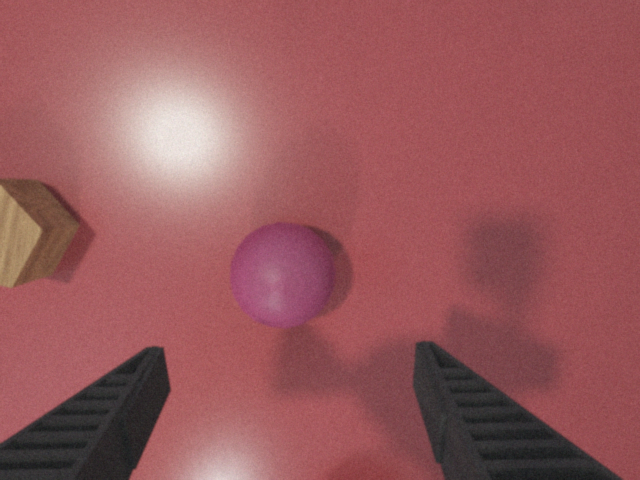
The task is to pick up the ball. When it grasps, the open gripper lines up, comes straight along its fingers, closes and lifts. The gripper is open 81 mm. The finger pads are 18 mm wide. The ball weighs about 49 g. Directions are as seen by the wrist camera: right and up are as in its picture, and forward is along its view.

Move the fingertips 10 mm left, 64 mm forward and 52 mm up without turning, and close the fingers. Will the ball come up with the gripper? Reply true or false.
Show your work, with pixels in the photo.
Open fingertips: (193, 219) and (364, 216)
Their height above the table: 40 mm
Way in: clear.
The fingers overlap it by 7 mm from their tips.
They meet a corner or a slope.
That's too steep for friction to hold.
Answer: false
